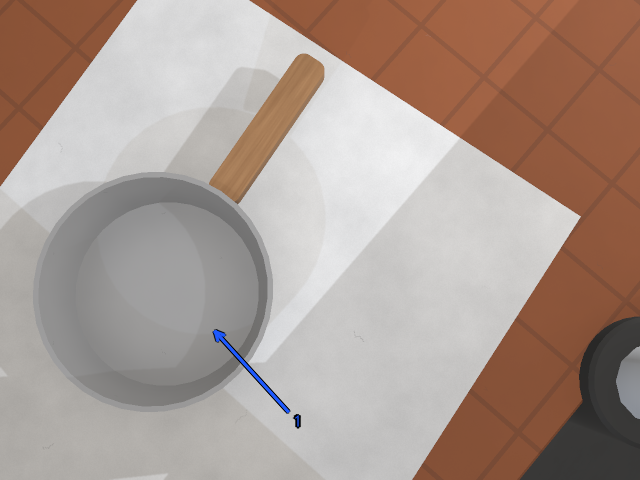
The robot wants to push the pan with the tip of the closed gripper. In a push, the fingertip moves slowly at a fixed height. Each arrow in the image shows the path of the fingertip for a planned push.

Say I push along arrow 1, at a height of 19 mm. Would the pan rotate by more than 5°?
No.

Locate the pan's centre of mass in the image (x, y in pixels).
(169, 283)
